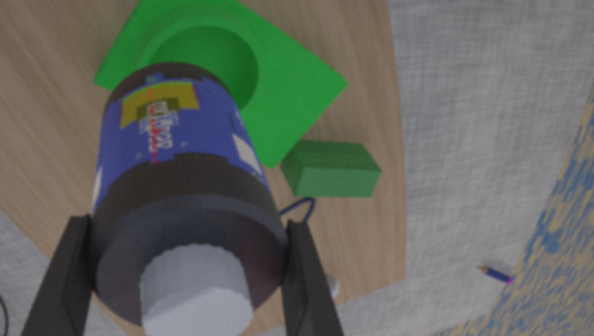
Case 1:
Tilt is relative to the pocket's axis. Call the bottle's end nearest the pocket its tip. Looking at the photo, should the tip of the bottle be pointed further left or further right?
It should be pointed further left.

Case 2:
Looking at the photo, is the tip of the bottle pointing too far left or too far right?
It's pointing too far right.

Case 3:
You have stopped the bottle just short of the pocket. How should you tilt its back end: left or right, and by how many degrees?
Right, 1.9°

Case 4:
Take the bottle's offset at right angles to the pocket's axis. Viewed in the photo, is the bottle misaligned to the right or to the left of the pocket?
Left

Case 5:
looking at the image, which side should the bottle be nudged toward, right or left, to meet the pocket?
right

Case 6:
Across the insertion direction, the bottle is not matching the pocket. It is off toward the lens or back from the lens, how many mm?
Toward the lens, 6 mm.

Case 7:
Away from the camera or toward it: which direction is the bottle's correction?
Away from the camera.
